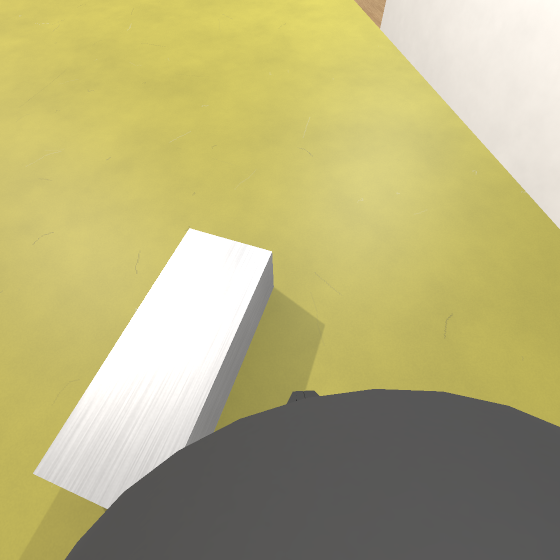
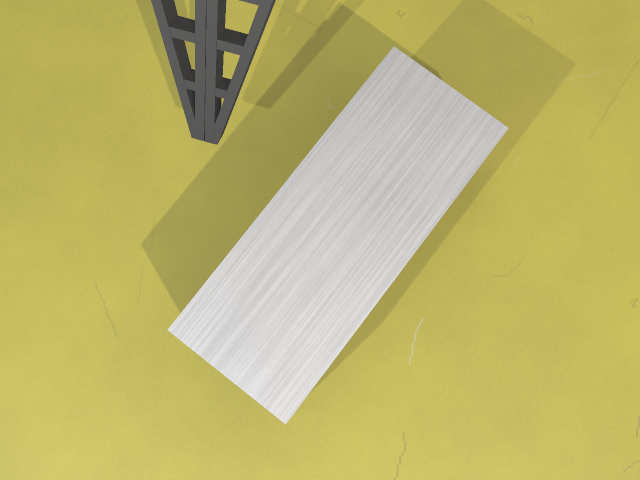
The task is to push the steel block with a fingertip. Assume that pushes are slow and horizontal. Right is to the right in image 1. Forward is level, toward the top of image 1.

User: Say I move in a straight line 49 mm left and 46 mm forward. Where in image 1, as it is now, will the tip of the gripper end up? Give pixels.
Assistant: (198, 298)

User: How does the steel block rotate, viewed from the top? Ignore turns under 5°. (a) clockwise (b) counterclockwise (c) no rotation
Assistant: b

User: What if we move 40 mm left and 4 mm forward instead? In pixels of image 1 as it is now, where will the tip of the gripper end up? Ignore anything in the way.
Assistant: (208, 387)

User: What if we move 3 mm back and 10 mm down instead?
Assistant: (302, 410)
